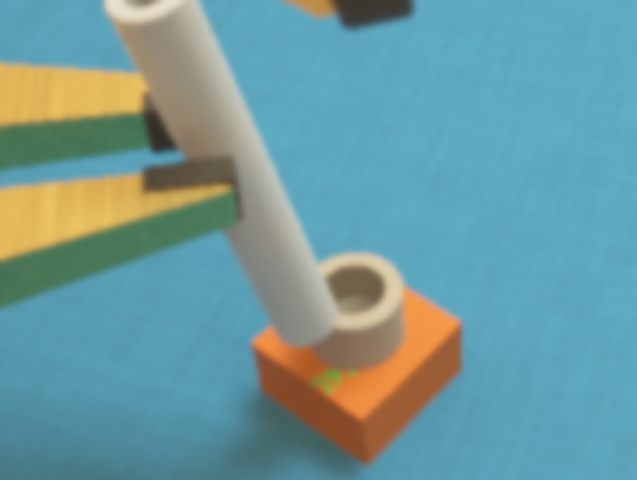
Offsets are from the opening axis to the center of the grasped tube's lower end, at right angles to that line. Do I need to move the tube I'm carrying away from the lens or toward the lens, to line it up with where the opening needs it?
I need to move it away from the lens.
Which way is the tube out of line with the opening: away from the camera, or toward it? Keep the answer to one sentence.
It is out of line toward the camera.
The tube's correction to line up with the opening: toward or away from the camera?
Away
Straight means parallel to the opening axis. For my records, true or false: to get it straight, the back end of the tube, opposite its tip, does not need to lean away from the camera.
False
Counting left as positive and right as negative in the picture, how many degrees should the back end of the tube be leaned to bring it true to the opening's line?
-11°
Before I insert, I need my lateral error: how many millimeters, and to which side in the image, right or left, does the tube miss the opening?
11.5 mm, left
